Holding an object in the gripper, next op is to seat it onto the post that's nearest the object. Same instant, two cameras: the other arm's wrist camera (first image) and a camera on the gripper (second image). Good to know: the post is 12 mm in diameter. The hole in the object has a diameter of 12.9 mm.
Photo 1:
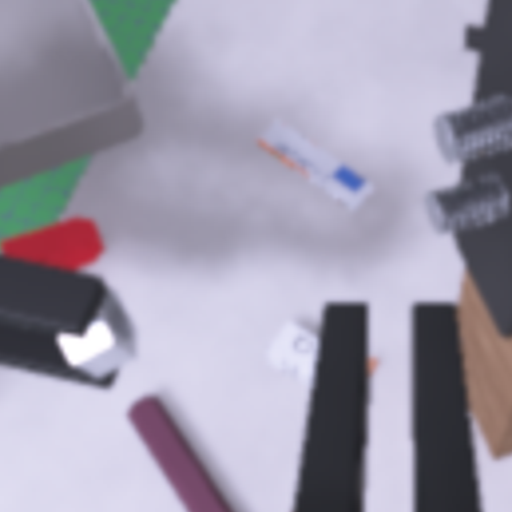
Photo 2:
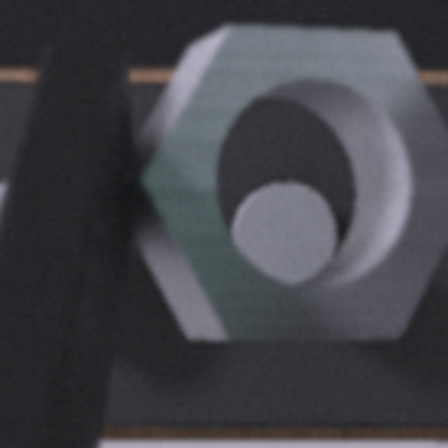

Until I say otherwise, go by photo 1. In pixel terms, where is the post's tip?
(433, 214)
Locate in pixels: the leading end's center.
(115, 315)
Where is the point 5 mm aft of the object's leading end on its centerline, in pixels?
(96, 325)
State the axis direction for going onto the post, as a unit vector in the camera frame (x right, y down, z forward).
[0.93, -0.29, 0.22]
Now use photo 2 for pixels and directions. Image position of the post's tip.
(284, 235)
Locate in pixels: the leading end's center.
(267, 191)
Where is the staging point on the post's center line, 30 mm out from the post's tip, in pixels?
(283, 229)
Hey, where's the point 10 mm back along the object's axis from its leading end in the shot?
(313, 181)
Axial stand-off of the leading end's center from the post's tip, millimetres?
80 mm
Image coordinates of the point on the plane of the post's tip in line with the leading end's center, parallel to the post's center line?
(277, 222)
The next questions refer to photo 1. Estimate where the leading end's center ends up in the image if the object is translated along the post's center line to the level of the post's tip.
(435, 217)
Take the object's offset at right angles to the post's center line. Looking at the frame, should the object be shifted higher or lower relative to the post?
Higher
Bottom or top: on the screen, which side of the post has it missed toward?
bottom
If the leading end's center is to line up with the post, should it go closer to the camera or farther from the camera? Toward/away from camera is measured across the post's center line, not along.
Farther
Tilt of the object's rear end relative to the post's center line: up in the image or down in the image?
Down
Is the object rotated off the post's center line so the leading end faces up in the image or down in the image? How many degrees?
10° up
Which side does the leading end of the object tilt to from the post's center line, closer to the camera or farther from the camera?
Closer
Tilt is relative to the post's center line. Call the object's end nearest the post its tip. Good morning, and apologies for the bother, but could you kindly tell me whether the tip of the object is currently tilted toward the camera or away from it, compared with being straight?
Toward
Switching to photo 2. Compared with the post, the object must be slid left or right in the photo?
Right
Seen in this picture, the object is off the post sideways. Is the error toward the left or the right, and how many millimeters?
Toward the left, 1 mm
